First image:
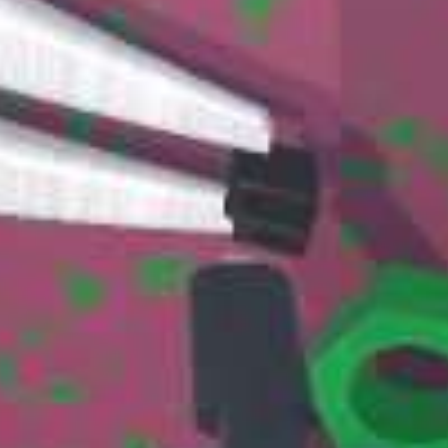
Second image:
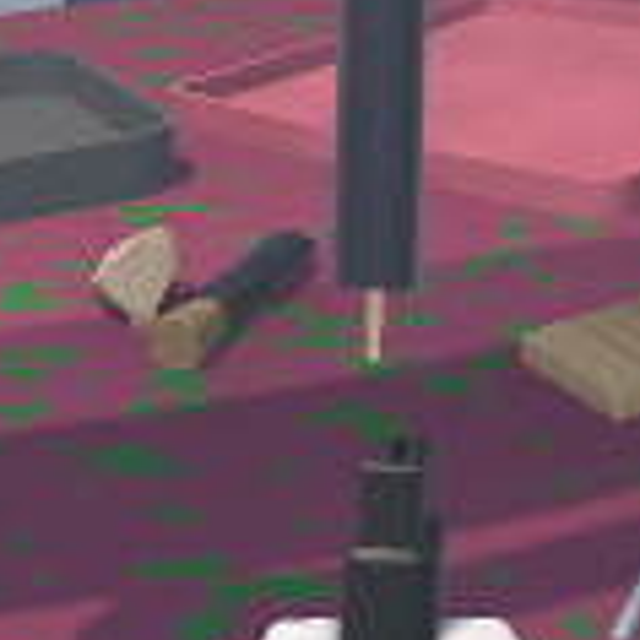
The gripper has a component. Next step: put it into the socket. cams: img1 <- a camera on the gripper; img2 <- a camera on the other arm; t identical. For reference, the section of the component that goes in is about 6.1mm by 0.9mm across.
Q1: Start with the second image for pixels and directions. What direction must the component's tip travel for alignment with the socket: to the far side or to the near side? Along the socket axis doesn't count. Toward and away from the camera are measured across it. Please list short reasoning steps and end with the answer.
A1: The second image: leading end at [371, 358], socket at [398, 450]
The first image: leading end at [237, 256], socket at [271, 238]
Let g be the gap along the axis, d the offset away from the second image's camera, and s the offset to the right in the second image
s ≈ -2.5 mm
In the second image it looks 8.1 mm out along the axis: 0.96 g + 0.28 d = 8.1
In the first image it looks -4.7 mm across the axis (right is positive): 0.99 d - 0.16 s = -4.7
Solving: g = 9.9 mm, d = -5.2 mm
Answer: Far side
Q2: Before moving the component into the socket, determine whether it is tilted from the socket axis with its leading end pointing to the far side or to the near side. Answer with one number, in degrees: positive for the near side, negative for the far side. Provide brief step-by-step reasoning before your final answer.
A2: If it were straight, the component would be seen about 77° from end-on
It's seen about 83° from end-on
Its back end leans 83 - 77 = 6° to the far side, so its leading end points to the near side
Answer: 6
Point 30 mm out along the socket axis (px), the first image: [270, 361]
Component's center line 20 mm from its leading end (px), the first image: [247, 344]
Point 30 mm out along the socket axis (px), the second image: [404, 131]
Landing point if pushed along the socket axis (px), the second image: [369, 465]
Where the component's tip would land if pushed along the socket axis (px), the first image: [239, 219]
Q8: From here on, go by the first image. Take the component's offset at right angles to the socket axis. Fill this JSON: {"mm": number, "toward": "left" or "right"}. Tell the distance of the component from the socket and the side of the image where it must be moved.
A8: {"mm": 4.8, "toward": "right"}
